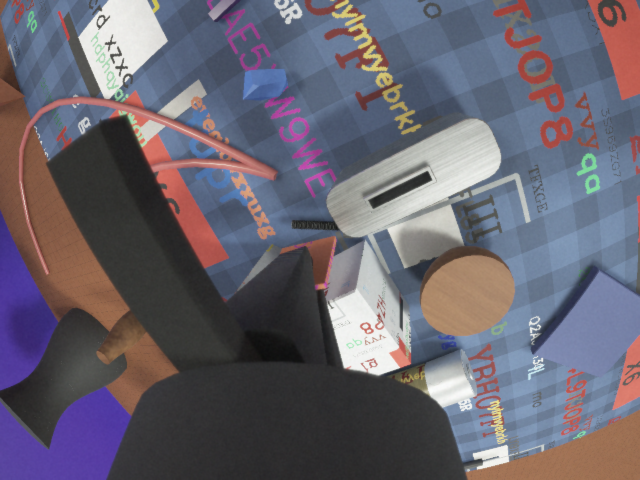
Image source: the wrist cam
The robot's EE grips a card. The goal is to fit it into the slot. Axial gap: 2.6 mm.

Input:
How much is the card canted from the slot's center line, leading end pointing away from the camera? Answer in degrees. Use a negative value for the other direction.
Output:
-3.3
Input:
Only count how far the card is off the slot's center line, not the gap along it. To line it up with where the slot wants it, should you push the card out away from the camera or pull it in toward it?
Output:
Pull in
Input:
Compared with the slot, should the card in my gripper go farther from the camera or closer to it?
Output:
It should go closer to the camera.
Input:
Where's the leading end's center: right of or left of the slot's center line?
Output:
left
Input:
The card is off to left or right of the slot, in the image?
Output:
Left
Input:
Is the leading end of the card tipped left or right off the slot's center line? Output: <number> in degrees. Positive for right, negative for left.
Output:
-4.1
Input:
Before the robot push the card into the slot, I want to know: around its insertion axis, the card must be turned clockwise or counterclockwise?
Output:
Counterclockwise
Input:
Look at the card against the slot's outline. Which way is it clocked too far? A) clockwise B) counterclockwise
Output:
A
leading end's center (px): [308, 244]
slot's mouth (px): [400, 190]
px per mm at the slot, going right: 2.6
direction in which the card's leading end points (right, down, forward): [0.17, -0.48, 0.86]
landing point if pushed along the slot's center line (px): [310, 241]
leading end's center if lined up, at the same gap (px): [400, 192]
